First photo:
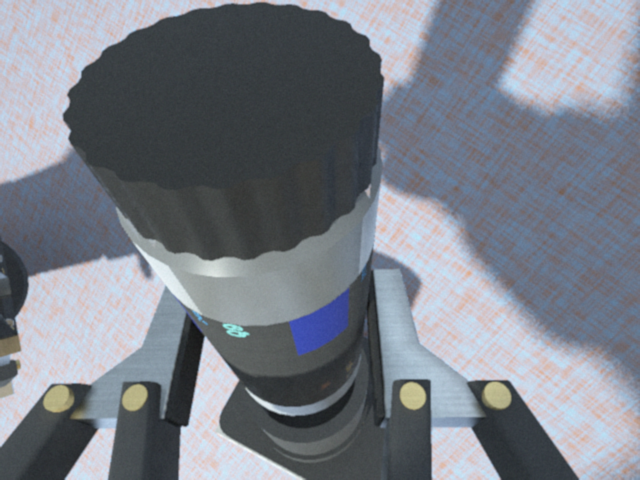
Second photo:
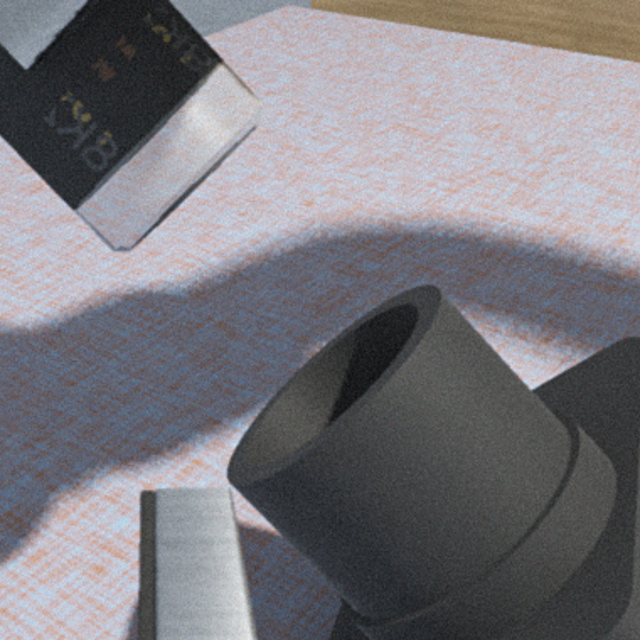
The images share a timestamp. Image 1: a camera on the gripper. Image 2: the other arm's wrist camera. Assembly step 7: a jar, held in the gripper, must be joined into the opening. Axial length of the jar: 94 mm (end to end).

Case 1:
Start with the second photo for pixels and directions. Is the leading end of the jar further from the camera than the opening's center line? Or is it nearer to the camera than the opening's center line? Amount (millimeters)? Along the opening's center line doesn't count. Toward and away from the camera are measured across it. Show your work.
The second photo: leading end at [194, 186], opening at [328, 383]
The first photo: leading end at [299, 350], opening at [304, 371]
Let g be the gap along the axis, d the offset away from the second photo's camera, and s the offset to the right in the second photo
s ≈ 7.2 mm
In the second photo it looks 43.8 mm out along the axis: 0.97 g + 0.25 d = 43.8
In the first photo it looks 0.3 mm across the axis (right is positive): 0.98 d - 0.17 s = 0.3
Solving: g = 44.8 mm, d = 1.6 mm
Final answer: 1.6 mm further
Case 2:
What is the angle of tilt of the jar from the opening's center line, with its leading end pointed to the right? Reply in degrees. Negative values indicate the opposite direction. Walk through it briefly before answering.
Leading end at [194, 186]
30 mm back along its center line: [80, 66]
If it were straight, that would be at [80, 66]
The difference has a component of 0.0 px to the right
At about 5.57 px/mm, that's 0.0 / 5.57 = 0.0 mm
Its back end leans asin(0.0 / 30) = 0° that way
Final answer: 0
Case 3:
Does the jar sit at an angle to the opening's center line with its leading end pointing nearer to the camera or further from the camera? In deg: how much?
0 deg
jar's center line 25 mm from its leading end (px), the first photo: [290, 318]
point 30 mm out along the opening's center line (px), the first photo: [297, 346]
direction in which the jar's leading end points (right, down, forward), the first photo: [0.05, 0.58, 0.81]
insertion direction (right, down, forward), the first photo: [0.05, 0.58, 0.81]
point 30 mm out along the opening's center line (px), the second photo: [221, 271]
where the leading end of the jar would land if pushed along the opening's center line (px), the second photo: [355, 356]
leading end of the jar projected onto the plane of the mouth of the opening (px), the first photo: [309, 388]
